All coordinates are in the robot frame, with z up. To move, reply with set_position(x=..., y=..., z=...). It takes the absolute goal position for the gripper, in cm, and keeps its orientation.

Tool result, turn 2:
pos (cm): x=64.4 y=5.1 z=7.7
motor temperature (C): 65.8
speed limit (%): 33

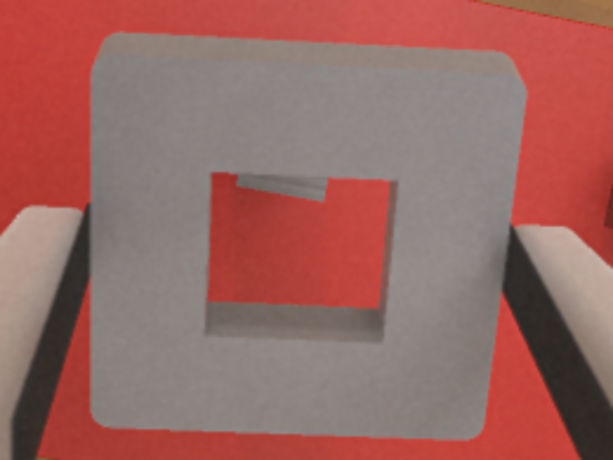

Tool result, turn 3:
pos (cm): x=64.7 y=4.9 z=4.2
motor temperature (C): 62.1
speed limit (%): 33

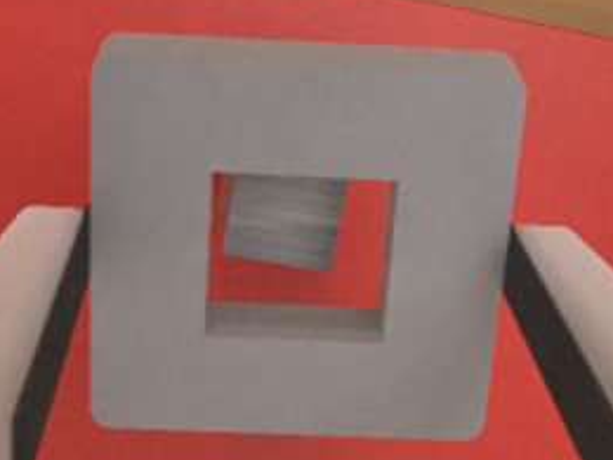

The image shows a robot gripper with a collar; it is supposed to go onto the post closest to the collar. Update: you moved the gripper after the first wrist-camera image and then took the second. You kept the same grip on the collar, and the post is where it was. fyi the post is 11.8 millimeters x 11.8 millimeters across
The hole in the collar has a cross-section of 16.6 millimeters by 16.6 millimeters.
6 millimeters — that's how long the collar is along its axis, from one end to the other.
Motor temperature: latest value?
62.1 C

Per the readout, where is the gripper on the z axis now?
4.2 cm

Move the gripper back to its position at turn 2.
set_position(x=64.4, y=5.1, z=7.7)
